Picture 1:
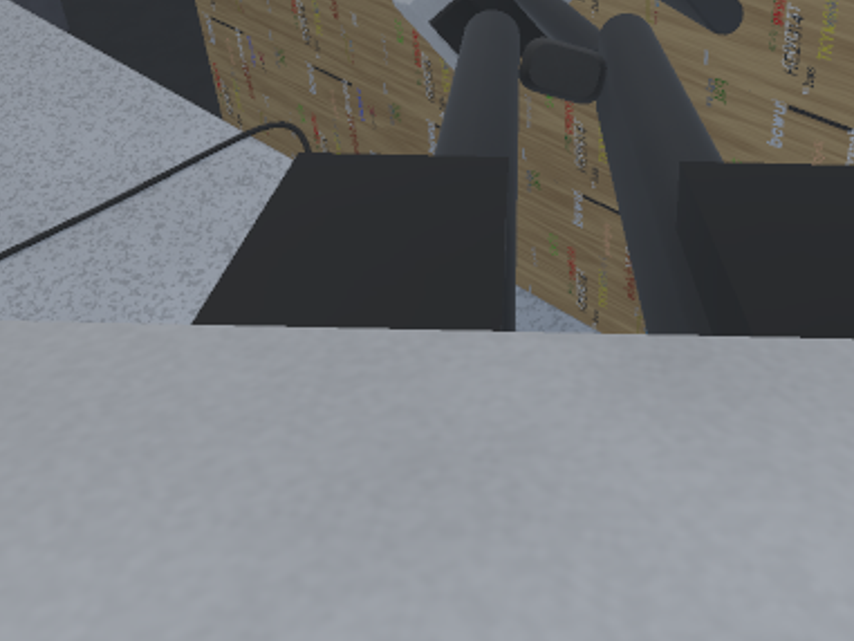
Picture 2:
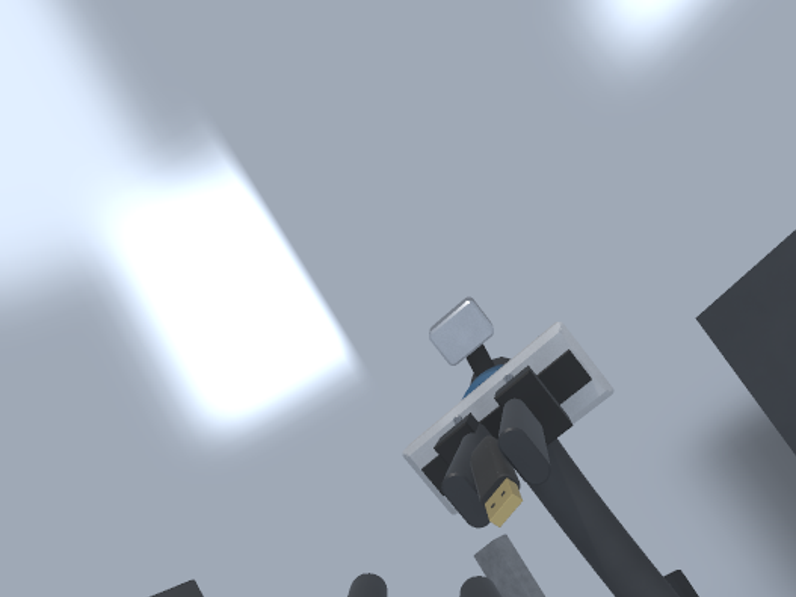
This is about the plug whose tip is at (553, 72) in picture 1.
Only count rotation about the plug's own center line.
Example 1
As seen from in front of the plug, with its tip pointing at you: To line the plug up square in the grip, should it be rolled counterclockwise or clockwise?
Clockwise
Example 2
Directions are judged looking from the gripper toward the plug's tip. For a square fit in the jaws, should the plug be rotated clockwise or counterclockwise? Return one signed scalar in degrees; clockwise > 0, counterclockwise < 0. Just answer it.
-14
